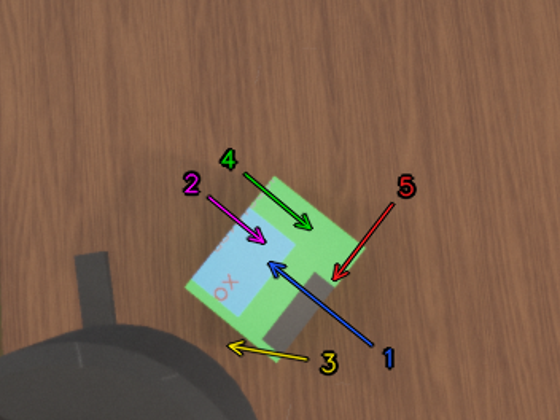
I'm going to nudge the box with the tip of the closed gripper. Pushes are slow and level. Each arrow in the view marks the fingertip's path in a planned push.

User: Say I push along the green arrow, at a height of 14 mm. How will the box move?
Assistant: It slides, and turns clockwise by about 35° (seen from above).
